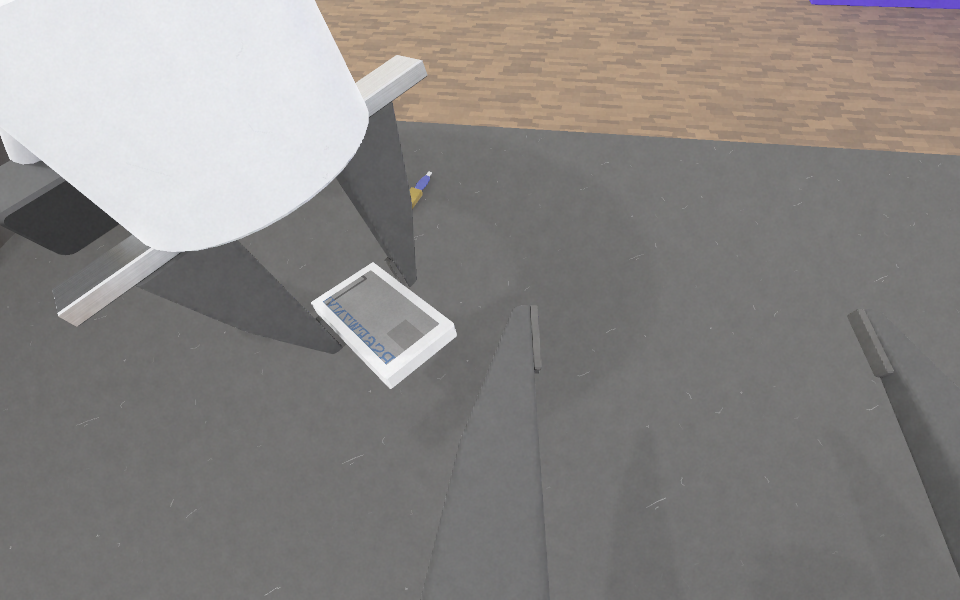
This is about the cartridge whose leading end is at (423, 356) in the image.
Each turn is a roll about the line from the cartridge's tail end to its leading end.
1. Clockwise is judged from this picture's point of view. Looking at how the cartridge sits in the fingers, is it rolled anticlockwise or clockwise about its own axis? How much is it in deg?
Clockwise, 9°
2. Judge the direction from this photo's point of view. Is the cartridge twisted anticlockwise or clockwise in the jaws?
Clockwise
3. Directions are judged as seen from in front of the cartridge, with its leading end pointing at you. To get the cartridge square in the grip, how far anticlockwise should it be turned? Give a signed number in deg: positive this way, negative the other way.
9
